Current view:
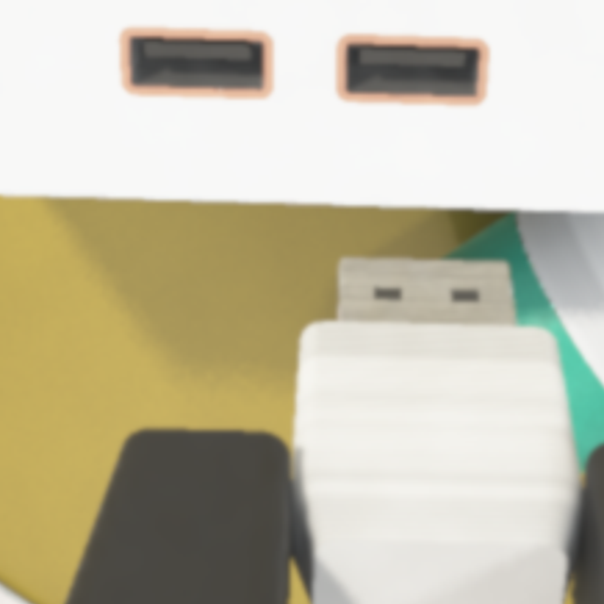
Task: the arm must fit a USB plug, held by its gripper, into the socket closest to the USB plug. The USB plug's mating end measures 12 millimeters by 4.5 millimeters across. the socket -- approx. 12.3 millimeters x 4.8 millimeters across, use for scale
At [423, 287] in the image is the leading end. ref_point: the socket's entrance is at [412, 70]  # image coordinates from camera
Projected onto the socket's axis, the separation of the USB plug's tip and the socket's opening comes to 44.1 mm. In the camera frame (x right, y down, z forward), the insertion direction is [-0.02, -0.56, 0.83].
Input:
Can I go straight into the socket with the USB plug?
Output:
Yes. It's lined up and straight, so push it straight in.
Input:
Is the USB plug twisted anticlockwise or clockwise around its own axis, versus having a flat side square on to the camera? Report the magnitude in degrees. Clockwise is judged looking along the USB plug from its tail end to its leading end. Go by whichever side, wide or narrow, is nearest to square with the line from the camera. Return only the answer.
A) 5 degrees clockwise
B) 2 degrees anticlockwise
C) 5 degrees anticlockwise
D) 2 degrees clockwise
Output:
A
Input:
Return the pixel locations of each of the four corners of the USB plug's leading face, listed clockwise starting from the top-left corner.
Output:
[340, 256], [508, 260], [504, 317], [339, 312]
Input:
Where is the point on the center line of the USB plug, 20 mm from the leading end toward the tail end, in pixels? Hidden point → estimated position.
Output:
[430, 430]
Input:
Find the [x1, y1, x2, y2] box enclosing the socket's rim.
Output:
[344, 42, 480, 97]
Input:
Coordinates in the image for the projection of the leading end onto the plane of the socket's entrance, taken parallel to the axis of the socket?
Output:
[411, 70]
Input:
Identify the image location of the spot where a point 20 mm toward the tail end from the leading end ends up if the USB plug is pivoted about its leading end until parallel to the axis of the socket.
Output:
[430, 430]
